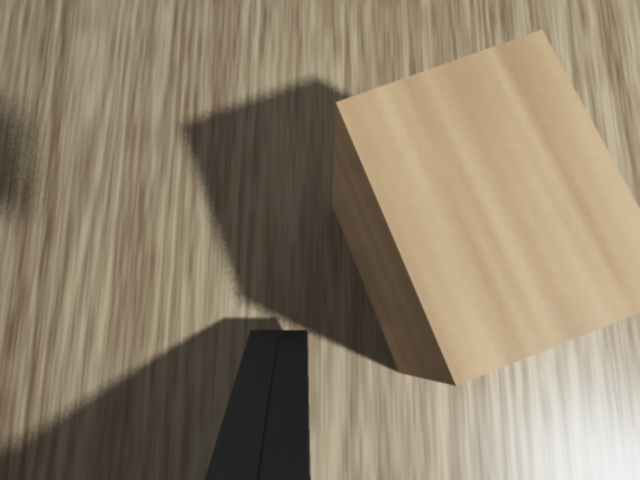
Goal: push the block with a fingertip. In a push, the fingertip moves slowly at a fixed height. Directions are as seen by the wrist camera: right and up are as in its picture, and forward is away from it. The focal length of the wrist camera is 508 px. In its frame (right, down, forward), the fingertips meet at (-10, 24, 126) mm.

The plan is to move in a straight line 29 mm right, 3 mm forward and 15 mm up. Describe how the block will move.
It slides along with almost no turn.
